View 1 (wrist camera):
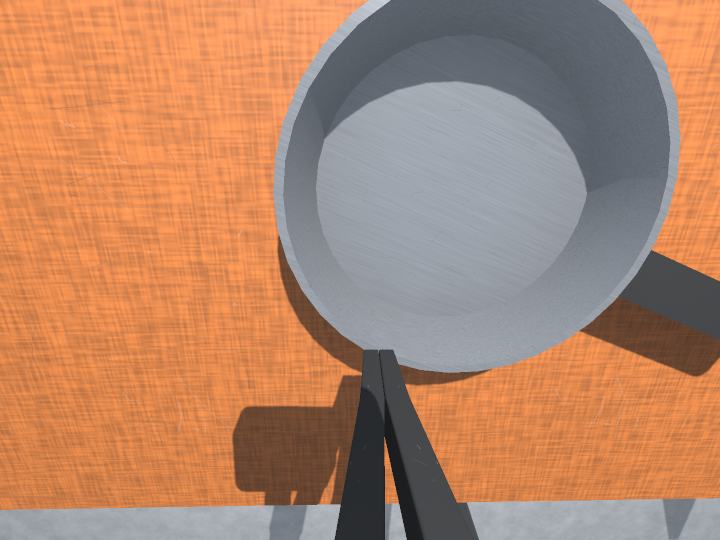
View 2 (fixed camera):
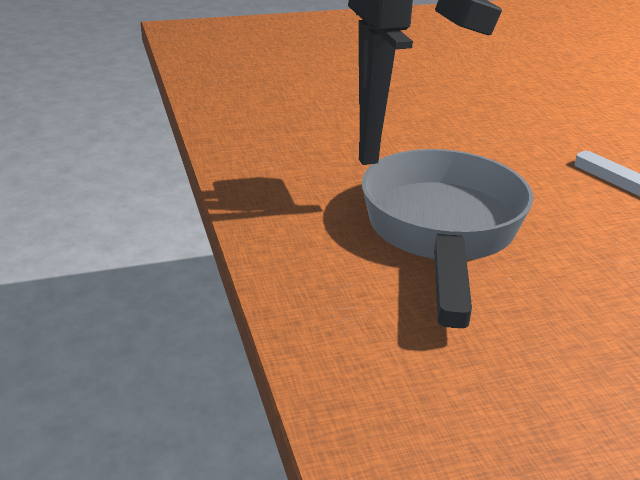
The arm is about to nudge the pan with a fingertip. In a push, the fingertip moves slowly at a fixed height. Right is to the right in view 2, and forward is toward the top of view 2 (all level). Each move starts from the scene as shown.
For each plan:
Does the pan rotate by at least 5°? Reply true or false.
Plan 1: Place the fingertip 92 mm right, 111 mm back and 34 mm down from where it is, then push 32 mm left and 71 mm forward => true
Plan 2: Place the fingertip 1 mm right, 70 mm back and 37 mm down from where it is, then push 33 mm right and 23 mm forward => false
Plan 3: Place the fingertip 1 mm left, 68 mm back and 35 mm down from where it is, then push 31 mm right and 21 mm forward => false
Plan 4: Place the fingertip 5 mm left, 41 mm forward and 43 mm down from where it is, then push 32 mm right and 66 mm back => true
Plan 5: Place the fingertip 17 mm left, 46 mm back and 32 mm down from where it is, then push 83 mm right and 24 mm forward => false
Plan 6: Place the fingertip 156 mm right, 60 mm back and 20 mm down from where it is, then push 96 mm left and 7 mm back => true
